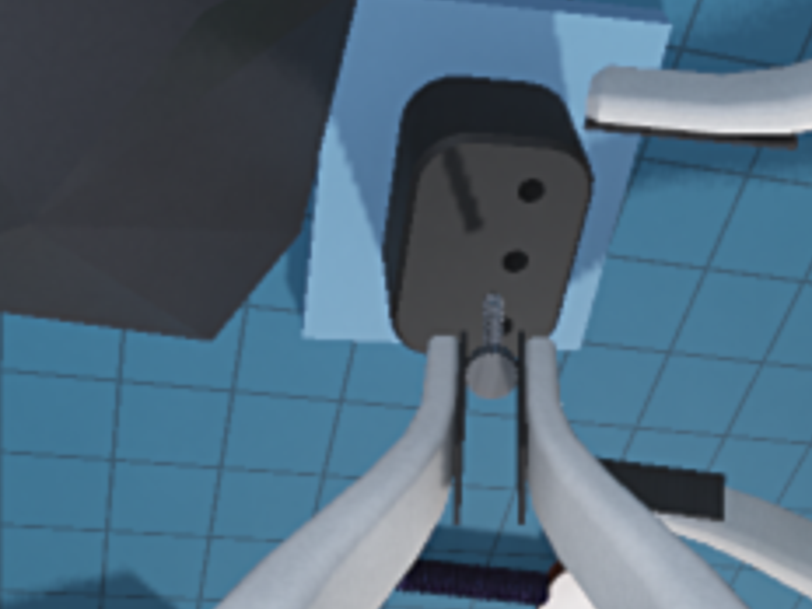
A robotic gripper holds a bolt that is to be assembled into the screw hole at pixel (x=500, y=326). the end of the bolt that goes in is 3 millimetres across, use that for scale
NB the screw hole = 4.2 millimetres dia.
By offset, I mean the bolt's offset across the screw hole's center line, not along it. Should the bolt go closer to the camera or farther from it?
Farther
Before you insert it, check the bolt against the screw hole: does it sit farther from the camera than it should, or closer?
Closer
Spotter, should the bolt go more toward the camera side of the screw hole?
No
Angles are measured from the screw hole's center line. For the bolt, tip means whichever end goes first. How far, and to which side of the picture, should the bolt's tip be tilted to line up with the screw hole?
6° to the left
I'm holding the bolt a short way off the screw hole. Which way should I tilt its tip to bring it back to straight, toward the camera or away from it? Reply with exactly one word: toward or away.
toward
